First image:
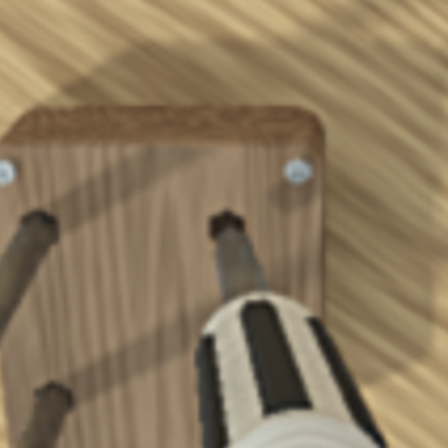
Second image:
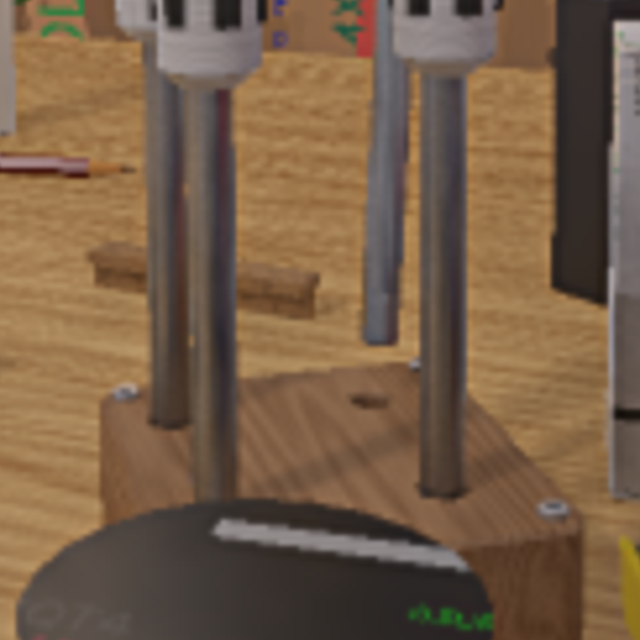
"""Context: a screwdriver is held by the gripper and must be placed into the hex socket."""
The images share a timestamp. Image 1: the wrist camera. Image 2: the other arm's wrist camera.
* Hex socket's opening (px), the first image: [227, 229]
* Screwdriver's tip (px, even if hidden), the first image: [231, 245]
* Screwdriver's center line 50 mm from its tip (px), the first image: [246, 300]
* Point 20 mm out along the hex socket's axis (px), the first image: [220, 267]
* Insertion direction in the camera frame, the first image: [0.00, -0.39, 0.92]
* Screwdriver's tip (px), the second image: [378, 344]
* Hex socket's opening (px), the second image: [371, 399]
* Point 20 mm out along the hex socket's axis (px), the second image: [371, 297]
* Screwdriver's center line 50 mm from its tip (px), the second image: [392, 77]
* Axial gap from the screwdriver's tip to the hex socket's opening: 10.6 mm
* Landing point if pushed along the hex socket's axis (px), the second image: [378, 397]
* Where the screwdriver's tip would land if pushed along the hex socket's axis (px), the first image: [235, 226]
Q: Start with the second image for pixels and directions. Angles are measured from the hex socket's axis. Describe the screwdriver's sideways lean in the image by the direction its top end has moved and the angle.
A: Right, 3.0°
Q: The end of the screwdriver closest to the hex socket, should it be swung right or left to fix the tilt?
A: It should be swung right.
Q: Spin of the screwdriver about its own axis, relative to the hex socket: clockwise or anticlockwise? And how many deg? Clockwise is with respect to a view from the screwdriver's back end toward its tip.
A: Hard to tell from this view: probably between 6.0° clockwise and 23.0° anticlockwise. A closer look or another angle would help.
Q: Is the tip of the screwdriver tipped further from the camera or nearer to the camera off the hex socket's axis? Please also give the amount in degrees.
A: Nearer, 12.5°
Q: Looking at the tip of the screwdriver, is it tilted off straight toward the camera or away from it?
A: Toward
